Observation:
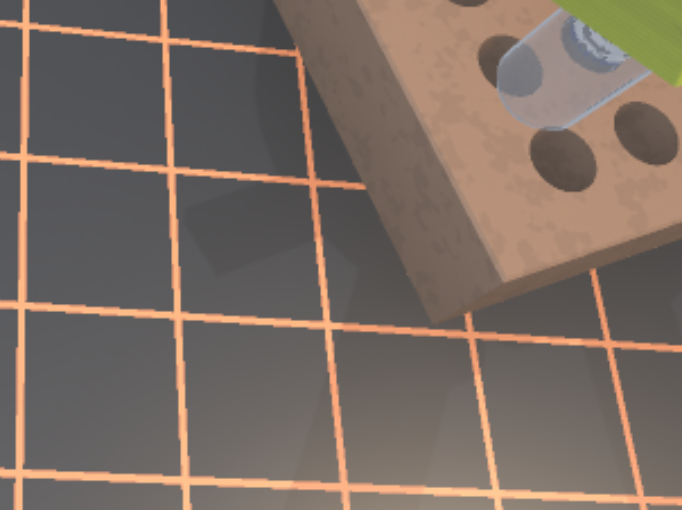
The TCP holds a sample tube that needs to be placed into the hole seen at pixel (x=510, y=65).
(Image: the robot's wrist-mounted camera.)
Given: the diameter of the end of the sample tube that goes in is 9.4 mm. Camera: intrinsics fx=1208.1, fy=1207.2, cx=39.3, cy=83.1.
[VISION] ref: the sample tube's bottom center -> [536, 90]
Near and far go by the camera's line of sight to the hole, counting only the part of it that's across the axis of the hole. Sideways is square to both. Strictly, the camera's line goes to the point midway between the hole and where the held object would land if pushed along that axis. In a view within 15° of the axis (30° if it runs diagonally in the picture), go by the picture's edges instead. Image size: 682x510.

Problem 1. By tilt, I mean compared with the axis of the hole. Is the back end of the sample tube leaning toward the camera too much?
Yes
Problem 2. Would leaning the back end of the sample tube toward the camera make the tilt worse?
Yes
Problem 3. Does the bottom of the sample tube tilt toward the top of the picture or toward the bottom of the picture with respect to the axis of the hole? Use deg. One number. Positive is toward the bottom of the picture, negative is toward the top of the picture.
-1.8
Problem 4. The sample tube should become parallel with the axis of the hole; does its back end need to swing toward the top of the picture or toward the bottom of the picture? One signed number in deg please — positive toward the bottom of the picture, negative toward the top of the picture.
-1.8
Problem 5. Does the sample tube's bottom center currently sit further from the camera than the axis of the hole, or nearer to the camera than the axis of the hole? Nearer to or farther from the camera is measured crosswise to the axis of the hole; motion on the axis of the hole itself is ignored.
Nearer
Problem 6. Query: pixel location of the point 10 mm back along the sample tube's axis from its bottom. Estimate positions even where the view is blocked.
[594, 47]
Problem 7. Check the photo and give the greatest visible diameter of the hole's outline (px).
72
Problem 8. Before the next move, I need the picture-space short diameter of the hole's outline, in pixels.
53
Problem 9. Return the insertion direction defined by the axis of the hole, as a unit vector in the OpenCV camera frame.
[-0.19, 0.45, 0.87]
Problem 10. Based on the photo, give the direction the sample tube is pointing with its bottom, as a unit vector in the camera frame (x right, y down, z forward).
[-0.17, 0.40, 0.90]
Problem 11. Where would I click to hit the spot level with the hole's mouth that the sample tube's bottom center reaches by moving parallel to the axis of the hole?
[368, 228]
